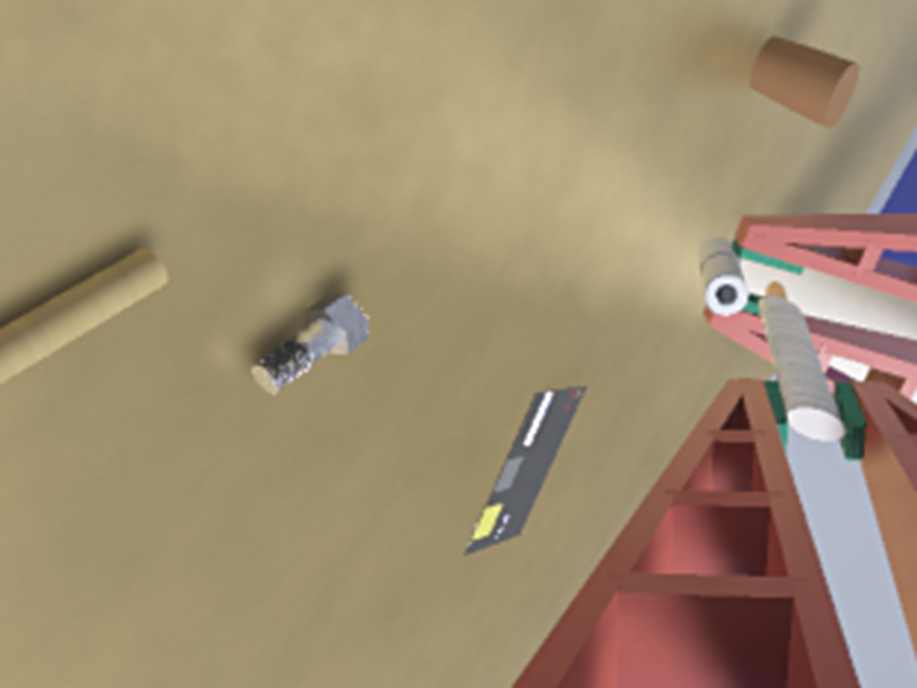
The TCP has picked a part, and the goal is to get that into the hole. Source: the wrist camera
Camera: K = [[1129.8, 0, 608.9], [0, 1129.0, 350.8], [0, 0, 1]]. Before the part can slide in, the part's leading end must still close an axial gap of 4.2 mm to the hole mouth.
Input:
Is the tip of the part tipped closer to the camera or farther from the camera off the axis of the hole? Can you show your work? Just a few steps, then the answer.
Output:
Tip at (774, 290)
50 mm back along its center line: (808, 400)
If it were straight, that would be at (817, 413)
The difference has a component of 14.6 px closer to the camera
At about 6.34 px/mm, that's 14.6 / 6.34 = 2.3 mm
Its rear end leans asin(2.3 / 50) = 3° that way, so its tip points farther from the camera
So: Farther
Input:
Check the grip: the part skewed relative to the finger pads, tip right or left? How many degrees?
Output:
0°
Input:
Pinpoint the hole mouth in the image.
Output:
(726, 294)
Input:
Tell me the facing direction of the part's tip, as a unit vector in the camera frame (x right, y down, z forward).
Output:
[0.04, -0.36, 0.93]
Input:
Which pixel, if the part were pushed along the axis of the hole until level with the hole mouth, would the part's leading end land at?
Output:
(771, 282)
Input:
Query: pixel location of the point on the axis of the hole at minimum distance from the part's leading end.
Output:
(728, 302)
